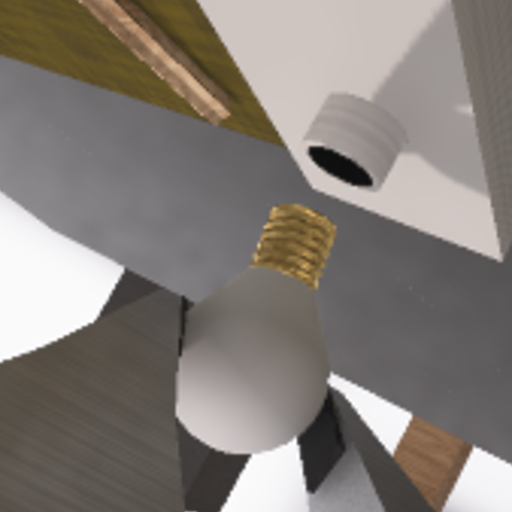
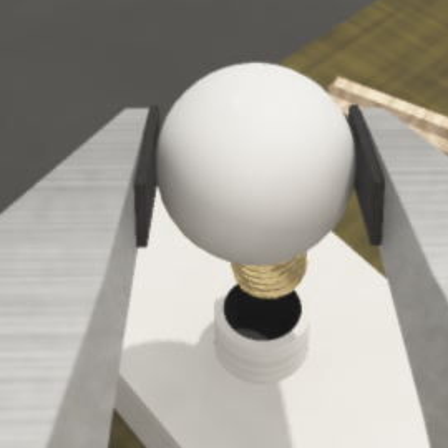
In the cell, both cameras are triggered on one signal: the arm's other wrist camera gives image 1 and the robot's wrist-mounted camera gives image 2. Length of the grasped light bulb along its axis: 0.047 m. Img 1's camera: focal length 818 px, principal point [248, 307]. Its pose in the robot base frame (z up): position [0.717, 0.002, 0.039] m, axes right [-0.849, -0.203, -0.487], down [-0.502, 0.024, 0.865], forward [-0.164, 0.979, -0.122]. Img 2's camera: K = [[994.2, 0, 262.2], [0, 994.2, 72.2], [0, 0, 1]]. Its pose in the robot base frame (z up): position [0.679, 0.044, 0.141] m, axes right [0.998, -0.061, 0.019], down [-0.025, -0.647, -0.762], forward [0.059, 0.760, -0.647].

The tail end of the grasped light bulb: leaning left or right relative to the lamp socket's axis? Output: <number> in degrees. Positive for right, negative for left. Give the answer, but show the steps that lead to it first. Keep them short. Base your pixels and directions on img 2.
Leading end at [269, 264]
30 mm back along its center line: [256, 170]
If it were straight, that would be at [274, 144]
The difference has a component of 16.3 px left
At about 6.35 px/mm, that's 16.3 / 6.35 = 2.6 mm
Its tail end leans asin(2.6 / 30) = 5° that way, so its leading end points right
Final answer: -5
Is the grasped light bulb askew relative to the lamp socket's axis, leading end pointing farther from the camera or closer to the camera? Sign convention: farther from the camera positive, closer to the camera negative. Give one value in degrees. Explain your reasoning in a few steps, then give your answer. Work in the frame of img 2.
Leading end at [269, 264]
30 mm back along its center line: [256, 170]
If it were straight, that would be at [274, 144]
The difference has a component of 23.9 px closer to the camera
At about 4.52 px/mm, that's 23.9 / 4.52 = 5.3 mm
Its tail end leans asin(5.3 / 30) = 10° that way, so its leading end points farther from the camera
Final answer: 10
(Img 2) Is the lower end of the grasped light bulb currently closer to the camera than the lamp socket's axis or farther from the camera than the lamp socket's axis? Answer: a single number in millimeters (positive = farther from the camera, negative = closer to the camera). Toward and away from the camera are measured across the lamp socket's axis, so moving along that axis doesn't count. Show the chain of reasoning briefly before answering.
Img 2: leading end at [269, 264], lamp socket at [262, 307]
Img 1: leading end at [305, 220], lamp socket at [339, 167]
Let g be the gap along the axis, d the offset away from img 2's camera, and s the offset to the right in img 2
s ≈ 1.0 mm
In img 2 it looks 7.4 mm out along the axis: 0.59 g + 0.8 d = 7.4
In img 1 it looks 12.2 mm out along the axis: 0.95 g + 0.31 d - 0.09 s = 12.2
Solving: g = 13.1 mm, d = -0.4 mm
Final answer: -0.4
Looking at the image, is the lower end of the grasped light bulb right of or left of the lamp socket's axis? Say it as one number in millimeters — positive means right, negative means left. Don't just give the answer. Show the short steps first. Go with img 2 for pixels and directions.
Leading end at [269, 264], lamp socket at [262, 307]
Gap along the axis ≈ 13.0 mm
Pushed straight in, it lands at [267, 309]
Its miss has a component of 5.3 px right
Scale that way ≈ 5.34 px/mm
Offset = 5.3 / 5.34 = 1.0 mm
Final answer: 1.0
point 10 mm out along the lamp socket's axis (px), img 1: [315, 210]
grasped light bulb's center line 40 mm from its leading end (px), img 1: [231, 410]
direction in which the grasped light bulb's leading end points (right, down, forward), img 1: [0.36, -0.89, 0.27]
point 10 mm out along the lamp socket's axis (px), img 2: [263, 273]
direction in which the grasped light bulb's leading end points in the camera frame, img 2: [0.07, 0.64, 0.77]
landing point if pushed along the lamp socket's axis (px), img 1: [336, 164]
